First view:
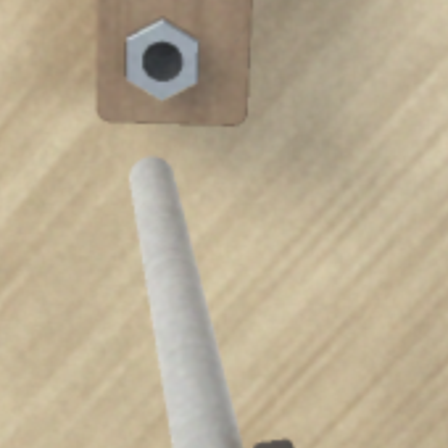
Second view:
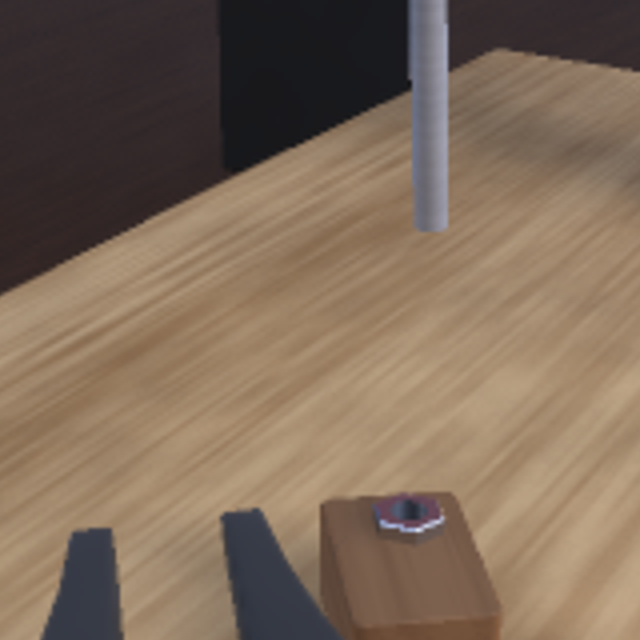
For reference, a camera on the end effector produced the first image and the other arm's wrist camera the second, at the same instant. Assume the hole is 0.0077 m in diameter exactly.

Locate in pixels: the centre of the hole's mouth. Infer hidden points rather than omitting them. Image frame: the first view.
[162, 61]

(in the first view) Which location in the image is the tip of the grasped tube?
[151, 178]

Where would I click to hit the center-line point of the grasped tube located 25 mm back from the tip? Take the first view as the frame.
[163, 235]

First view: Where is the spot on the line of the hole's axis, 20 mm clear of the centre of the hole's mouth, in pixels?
[165, 90]

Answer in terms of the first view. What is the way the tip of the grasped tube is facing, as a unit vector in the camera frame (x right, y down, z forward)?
[-0.19, -0.41, 0.89]

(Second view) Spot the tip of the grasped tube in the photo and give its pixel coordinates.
[431, 225]

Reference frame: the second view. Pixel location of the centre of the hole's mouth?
[409, 510]

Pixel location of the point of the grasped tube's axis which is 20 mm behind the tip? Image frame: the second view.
[430, 124]

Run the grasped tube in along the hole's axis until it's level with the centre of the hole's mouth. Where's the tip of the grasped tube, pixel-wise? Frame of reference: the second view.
[421, 503]

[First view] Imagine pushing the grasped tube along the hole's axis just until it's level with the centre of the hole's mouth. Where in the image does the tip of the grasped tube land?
[145, 74]

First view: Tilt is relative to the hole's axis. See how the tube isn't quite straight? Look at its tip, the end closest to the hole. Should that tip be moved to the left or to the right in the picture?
Right

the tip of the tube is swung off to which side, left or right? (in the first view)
left

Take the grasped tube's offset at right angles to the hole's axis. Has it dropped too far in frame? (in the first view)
Yes

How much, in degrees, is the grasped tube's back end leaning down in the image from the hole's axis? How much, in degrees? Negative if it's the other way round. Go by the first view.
-1

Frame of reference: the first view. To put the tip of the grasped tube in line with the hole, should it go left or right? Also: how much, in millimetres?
3.3 mm right

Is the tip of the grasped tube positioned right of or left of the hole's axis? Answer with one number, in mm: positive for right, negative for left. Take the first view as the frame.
-3.3

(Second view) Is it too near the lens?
No

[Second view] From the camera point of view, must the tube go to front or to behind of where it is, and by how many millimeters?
To front, 3.1 mm

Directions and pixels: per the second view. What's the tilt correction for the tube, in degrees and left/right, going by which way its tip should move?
2° left

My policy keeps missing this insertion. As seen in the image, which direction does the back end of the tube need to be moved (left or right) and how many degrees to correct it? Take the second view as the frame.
Right, 2 degrees
